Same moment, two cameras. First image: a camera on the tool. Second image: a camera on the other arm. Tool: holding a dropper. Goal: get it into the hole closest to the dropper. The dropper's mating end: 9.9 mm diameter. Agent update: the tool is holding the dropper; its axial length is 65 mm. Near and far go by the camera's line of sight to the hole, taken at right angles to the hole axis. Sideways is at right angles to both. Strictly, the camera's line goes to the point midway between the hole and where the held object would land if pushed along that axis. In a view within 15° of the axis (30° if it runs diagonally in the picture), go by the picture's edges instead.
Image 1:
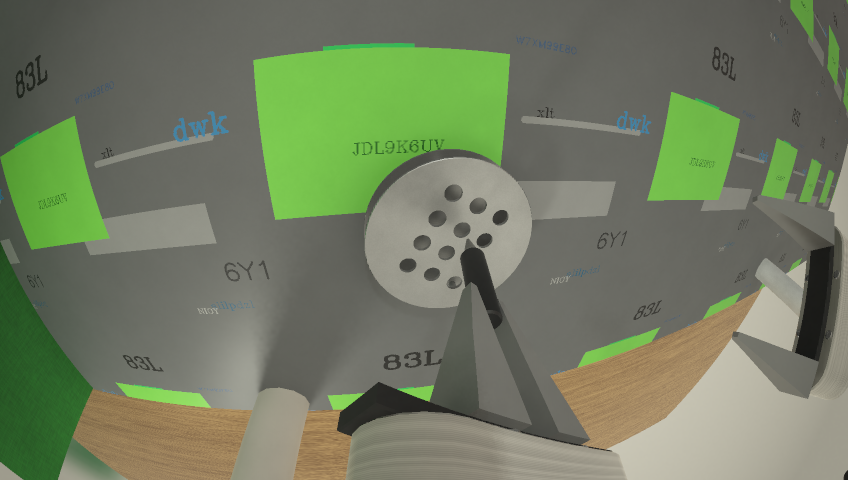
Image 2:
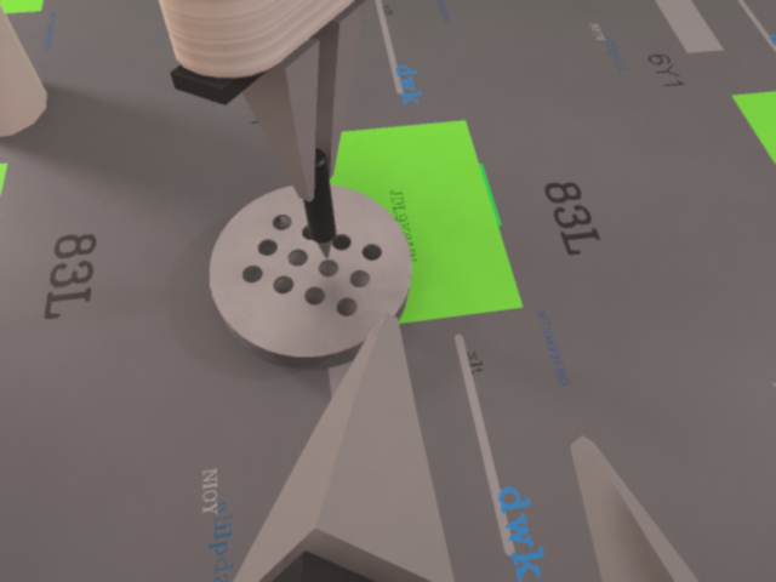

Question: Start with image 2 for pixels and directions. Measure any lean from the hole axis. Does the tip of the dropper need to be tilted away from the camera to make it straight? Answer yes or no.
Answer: yes
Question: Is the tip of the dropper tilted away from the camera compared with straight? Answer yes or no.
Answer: no
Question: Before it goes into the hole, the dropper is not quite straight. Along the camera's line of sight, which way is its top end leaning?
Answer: Away from the camera
